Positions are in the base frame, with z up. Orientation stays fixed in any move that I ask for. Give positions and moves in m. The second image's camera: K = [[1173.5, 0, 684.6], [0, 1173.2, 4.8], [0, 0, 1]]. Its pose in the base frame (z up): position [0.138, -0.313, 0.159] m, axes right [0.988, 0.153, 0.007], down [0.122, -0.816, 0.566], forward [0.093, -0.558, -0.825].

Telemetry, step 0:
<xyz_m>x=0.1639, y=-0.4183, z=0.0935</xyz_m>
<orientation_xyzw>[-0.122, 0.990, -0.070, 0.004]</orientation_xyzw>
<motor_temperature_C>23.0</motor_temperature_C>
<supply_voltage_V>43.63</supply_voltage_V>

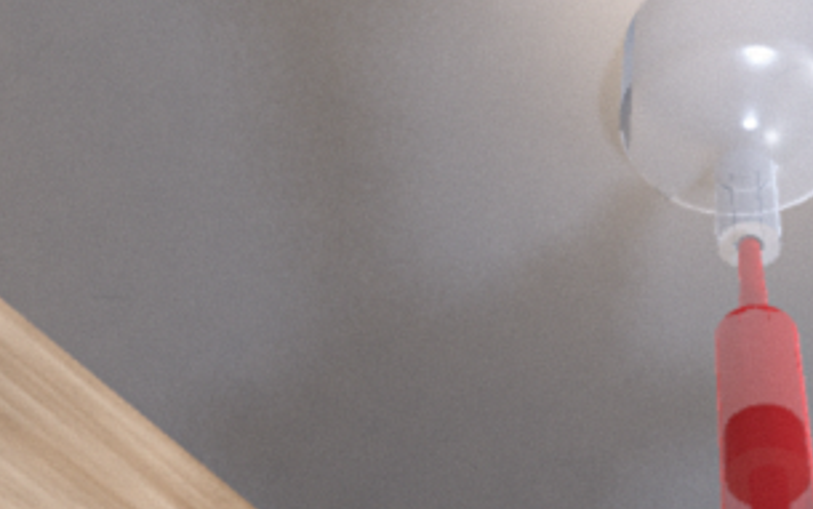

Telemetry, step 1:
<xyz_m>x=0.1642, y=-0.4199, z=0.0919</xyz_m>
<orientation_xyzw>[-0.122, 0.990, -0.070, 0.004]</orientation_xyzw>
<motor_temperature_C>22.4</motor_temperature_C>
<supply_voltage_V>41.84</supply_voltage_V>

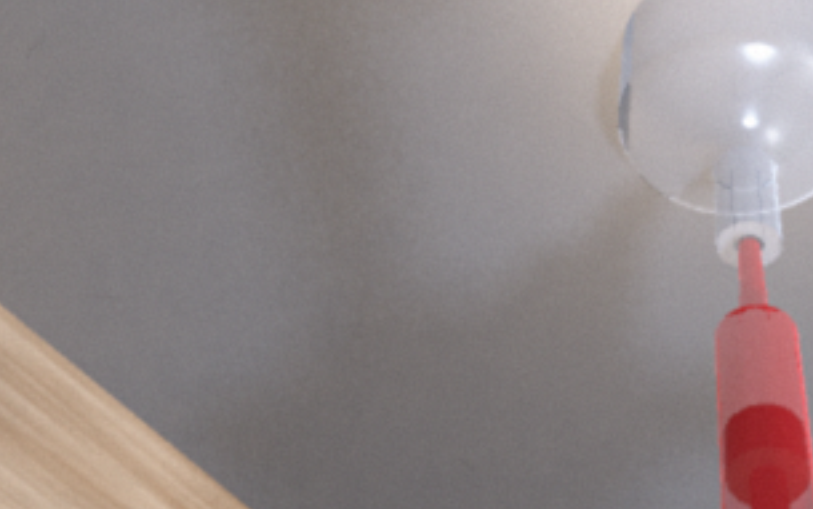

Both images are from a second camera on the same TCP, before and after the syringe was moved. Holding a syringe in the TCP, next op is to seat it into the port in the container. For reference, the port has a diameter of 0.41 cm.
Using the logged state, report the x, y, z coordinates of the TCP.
x=0.1642, y=-0.4199, z=0.0919
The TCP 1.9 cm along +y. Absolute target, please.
x=0.1642, y=-0.4009, z=0.0919
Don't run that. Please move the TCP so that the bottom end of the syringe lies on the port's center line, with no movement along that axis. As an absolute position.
x=0.1649, y=-0.4225, z=0.0919
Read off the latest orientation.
[-0.122, 0.990, -0.070, 0.004]
